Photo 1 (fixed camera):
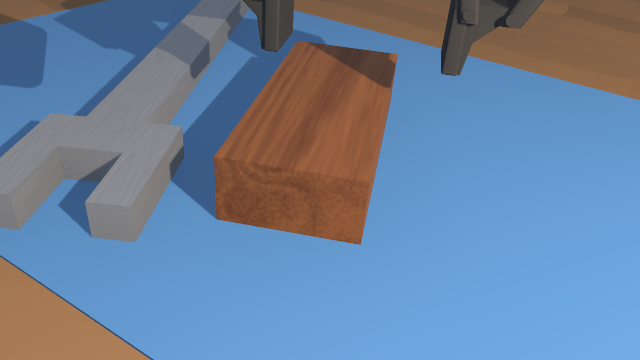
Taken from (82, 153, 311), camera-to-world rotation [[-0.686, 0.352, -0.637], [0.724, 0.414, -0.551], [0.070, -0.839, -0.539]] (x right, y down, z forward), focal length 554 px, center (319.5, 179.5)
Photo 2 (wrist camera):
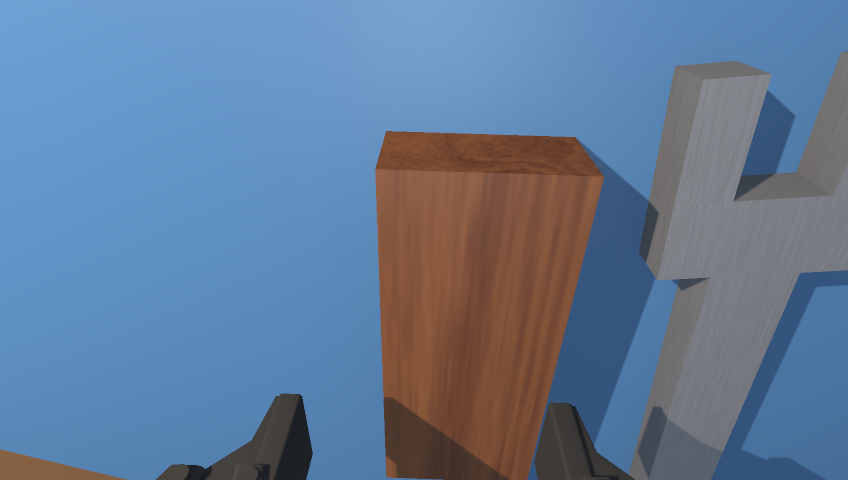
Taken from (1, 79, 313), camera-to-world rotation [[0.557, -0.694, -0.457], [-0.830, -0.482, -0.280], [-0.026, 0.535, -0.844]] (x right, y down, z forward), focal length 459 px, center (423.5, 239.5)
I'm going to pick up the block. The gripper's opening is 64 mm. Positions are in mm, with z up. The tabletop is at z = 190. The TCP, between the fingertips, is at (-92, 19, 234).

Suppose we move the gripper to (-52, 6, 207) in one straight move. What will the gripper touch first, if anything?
The block

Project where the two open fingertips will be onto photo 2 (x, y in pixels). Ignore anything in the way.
(429, 288) and (648, 295)
